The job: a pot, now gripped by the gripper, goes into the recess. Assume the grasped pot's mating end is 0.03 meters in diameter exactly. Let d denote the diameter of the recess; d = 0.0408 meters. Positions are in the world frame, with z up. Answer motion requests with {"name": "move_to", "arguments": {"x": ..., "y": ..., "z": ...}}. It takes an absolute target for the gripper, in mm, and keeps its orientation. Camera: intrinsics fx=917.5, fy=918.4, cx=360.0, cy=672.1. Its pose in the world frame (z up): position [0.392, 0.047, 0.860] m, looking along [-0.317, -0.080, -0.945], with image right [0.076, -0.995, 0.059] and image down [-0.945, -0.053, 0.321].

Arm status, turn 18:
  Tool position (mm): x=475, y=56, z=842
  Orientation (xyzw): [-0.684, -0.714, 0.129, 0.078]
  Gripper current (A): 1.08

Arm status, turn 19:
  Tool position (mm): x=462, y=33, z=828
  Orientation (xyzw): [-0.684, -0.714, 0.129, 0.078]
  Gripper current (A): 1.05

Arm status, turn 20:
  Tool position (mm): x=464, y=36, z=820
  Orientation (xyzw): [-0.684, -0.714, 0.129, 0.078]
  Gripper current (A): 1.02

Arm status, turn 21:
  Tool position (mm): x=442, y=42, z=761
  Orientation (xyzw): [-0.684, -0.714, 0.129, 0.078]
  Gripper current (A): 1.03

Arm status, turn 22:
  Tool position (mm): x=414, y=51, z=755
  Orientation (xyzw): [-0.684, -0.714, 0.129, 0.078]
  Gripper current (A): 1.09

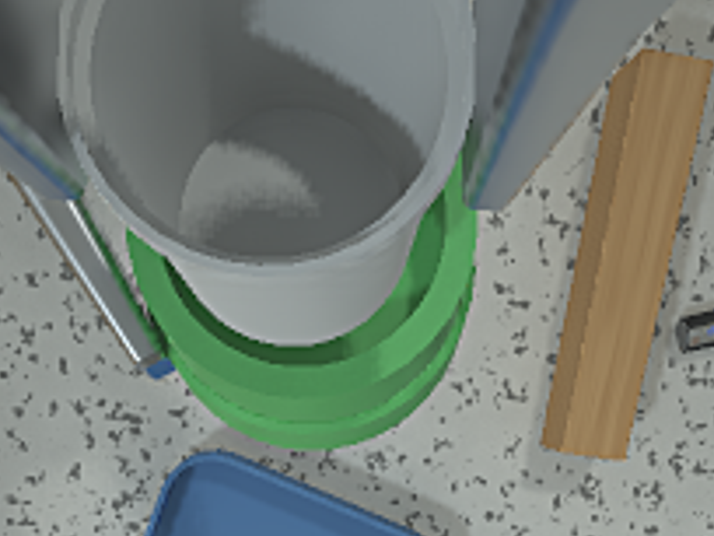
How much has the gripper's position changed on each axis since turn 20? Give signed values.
x=-50, y=15, z=-65
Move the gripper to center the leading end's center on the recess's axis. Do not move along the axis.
{"name": "move_to", "arguments": {"x": 421, "y": 51, "z": 753}}
